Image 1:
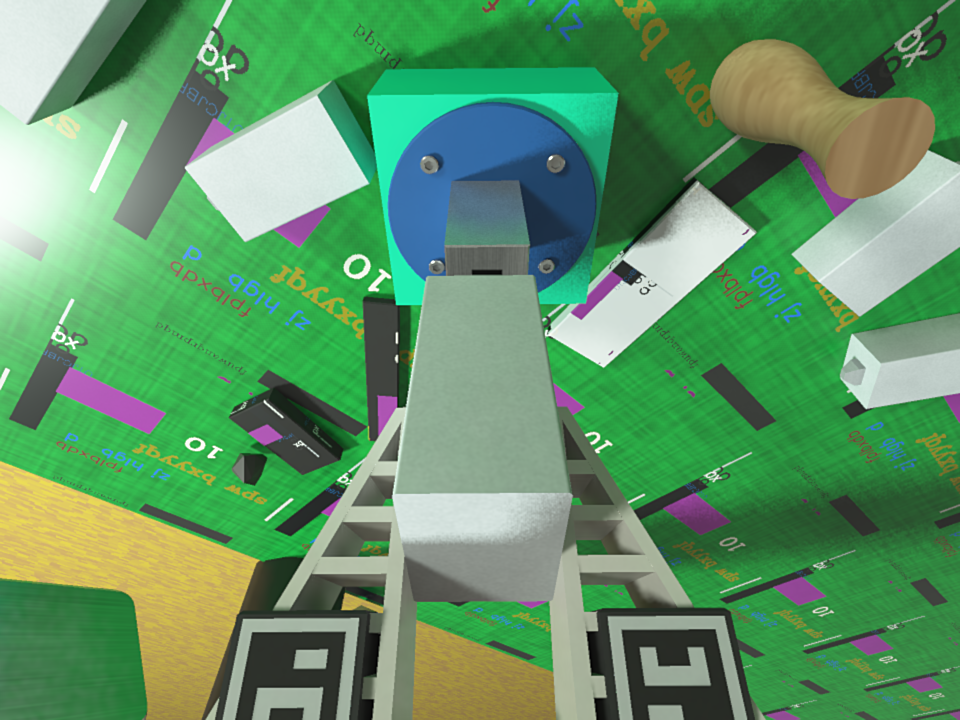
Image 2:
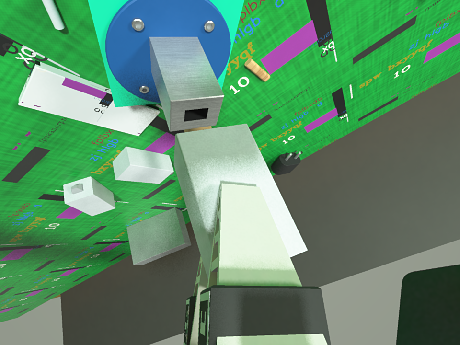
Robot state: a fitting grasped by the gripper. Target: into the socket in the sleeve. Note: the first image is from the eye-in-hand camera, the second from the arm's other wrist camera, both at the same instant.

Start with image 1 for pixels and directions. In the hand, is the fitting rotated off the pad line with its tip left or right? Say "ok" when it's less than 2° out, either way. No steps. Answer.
ok
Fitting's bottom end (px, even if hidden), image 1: (481, 314)
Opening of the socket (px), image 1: (487, 288)
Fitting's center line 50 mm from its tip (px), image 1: (482, 497)
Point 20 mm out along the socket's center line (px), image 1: (488, 337)
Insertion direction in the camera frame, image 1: [0.00, -0.64, 0.77]
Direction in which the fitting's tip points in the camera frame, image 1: [0.00, -0.64, 0.77]
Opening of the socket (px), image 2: (196, 114)
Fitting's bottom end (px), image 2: (203, 131)
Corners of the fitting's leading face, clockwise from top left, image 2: (199, 130), (209, 128), (208, 133), (198, 134)
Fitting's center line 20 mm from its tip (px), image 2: (218, 170)
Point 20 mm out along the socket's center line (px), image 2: (209, 150)
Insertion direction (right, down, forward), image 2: [-0.34, -0.85, 0.40]
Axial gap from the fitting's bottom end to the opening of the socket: 11.2 mm
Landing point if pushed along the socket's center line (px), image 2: (196, 112)
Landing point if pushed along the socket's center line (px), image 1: (480, 289)
